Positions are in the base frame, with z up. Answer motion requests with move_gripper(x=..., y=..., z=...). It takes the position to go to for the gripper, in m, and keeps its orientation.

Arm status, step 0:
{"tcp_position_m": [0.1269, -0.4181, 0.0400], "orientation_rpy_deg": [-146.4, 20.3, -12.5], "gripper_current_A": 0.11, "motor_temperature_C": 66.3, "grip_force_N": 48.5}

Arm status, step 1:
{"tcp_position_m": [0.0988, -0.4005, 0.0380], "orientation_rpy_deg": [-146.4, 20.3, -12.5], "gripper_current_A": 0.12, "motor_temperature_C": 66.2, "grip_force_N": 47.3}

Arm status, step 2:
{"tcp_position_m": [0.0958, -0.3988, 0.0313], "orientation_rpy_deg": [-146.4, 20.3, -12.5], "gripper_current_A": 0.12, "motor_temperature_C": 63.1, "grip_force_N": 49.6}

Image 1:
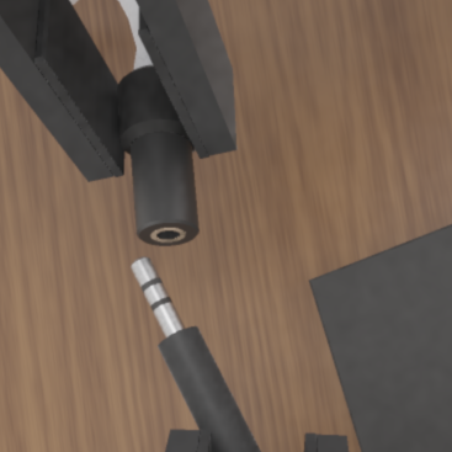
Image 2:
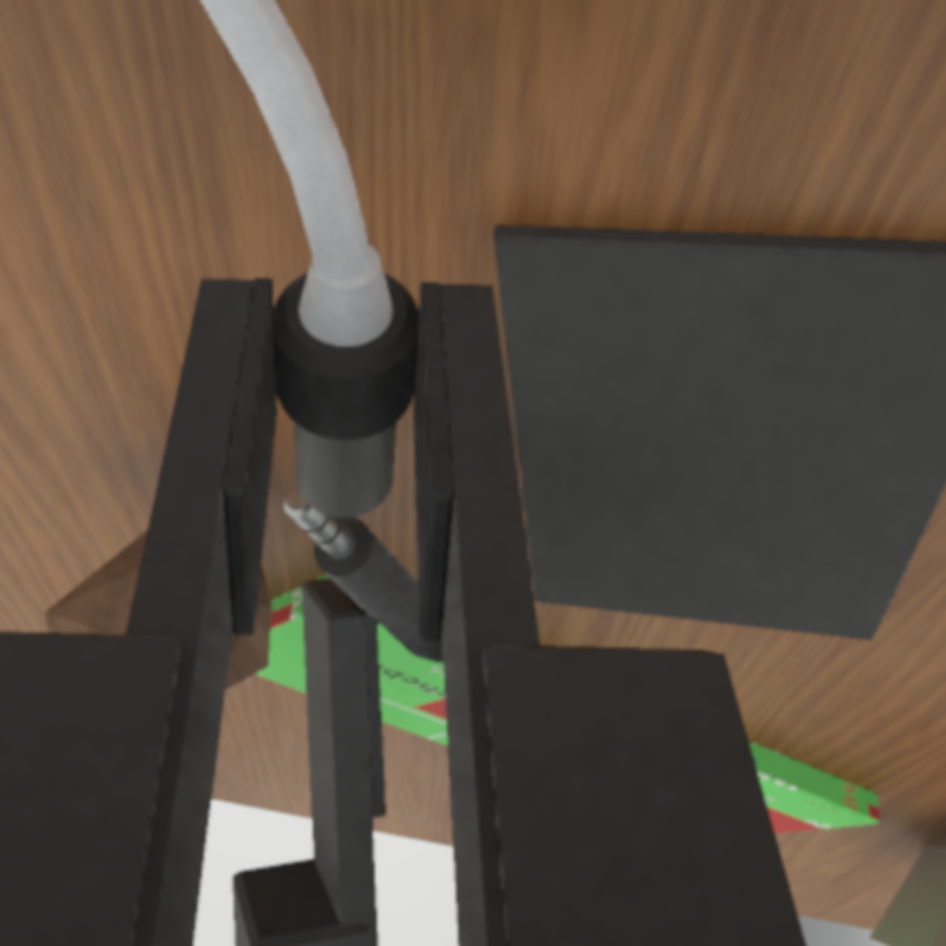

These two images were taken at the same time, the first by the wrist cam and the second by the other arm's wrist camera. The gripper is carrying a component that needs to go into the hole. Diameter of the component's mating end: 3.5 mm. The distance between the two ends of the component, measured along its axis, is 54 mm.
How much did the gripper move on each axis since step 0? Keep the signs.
[-0.0311, 0.0193, -0.0087]
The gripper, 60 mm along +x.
move_gripper(x=0.1558, y=-0.3988, z=0.0313)
